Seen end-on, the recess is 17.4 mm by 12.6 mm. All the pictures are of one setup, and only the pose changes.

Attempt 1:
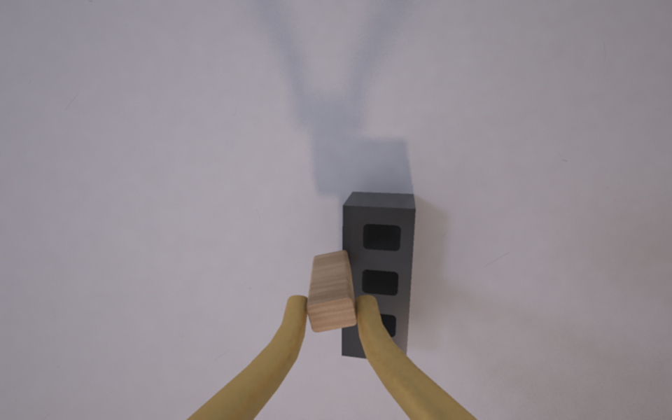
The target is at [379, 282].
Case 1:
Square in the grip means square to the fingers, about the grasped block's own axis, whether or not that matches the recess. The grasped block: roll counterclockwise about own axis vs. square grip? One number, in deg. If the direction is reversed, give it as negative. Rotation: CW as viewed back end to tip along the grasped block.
12
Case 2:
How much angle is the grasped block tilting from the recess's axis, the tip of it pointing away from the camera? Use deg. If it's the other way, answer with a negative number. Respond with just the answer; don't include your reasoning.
3
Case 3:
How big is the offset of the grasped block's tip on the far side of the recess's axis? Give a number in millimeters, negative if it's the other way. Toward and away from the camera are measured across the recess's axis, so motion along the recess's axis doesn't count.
-3.2
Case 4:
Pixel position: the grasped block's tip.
[332, 263]
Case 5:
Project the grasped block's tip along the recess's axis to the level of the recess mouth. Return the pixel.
[333, 260]
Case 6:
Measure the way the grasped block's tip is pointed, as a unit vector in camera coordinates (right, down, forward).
[0.00, -0.25, 0.97]
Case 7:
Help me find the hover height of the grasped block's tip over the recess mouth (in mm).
3.6 mm

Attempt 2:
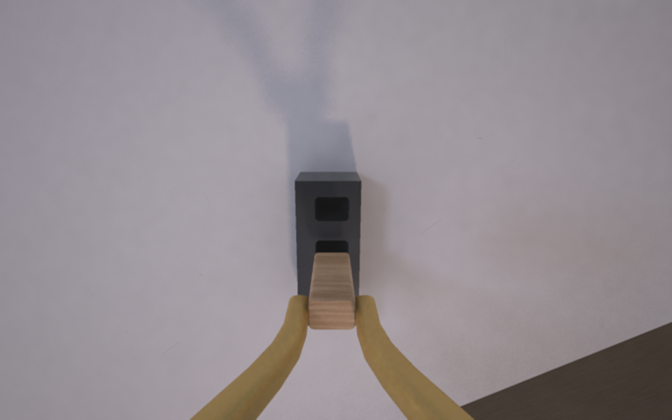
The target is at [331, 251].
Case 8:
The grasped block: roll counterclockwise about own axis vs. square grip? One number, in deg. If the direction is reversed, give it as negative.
0
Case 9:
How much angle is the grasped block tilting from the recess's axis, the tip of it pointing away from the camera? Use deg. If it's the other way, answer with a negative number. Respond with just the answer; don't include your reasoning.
0
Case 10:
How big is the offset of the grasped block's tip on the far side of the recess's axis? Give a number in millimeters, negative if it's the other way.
0.0
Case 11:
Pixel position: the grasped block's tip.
[331, 263]
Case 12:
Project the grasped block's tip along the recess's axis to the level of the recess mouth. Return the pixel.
[331, 251]
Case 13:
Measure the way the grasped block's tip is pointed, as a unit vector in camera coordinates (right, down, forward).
[0.00, -0.25, 0.97]
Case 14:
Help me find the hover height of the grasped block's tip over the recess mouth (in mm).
15.9 mm

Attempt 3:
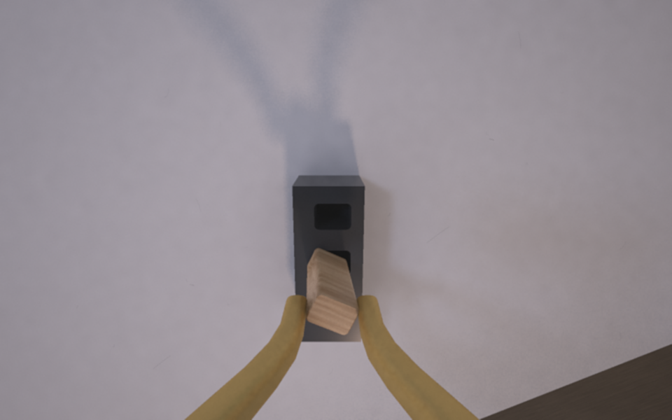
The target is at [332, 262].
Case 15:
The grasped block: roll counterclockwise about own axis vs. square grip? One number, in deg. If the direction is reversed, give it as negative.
-26
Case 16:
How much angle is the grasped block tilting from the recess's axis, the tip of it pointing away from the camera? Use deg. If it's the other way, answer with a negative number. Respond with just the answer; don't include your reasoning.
0
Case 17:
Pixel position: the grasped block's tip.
[326, 263]
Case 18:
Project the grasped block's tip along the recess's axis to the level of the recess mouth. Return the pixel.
[327, 262]
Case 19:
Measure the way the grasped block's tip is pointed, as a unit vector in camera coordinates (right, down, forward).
[-0.06, -0.25, 0.97]
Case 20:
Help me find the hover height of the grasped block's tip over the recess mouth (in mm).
1.5 mm

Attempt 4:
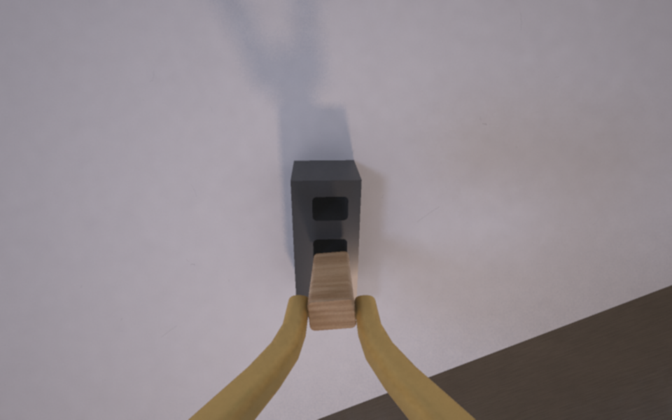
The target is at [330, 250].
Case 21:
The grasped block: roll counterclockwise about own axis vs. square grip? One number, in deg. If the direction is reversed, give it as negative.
5
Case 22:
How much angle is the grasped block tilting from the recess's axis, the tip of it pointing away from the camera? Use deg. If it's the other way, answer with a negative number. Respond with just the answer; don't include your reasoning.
11
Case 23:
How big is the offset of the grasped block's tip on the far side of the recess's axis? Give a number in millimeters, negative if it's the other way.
0.3
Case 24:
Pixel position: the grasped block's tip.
[331, 263]
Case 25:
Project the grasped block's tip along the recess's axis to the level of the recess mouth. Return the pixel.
[330, 250]
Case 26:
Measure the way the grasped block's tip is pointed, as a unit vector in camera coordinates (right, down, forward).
[0.00, -0.25, 0.97]
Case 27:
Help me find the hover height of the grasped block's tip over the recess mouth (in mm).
12.4 mm
